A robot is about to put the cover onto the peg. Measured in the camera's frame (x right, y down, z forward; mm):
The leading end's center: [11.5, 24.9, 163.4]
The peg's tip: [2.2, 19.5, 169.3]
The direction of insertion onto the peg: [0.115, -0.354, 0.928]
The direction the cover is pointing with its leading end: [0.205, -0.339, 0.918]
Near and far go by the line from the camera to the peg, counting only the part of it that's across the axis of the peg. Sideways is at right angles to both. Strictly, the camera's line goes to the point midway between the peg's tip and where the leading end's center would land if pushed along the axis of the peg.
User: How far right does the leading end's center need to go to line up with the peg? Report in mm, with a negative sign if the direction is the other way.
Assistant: -10.3

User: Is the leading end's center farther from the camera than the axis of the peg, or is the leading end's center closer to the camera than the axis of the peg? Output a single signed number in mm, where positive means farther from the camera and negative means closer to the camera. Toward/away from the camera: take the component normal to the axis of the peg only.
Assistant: 1.7

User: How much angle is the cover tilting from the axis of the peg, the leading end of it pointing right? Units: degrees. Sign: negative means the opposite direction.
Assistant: 5.3
